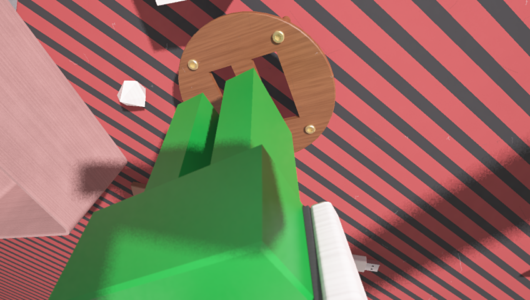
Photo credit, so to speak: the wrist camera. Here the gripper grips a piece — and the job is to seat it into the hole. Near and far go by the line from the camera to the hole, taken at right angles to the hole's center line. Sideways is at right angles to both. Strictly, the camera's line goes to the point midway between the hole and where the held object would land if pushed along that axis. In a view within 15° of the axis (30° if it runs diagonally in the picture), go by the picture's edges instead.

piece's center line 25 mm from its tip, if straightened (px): (221,150)
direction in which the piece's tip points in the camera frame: [-0.01, -0.65, 0.76]
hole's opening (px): (254,95)
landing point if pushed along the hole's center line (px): (250,90)
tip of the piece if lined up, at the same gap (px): (241,124)
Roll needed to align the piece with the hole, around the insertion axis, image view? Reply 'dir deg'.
cw 6
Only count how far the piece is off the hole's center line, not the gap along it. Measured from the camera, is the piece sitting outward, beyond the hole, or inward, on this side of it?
Inward
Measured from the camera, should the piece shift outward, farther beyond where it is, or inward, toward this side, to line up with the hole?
Outward
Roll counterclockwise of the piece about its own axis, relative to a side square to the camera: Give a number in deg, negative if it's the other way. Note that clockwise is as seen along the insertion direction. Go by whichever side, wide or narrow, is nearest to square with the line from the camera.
+35
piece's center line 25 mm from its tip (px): (233,151)
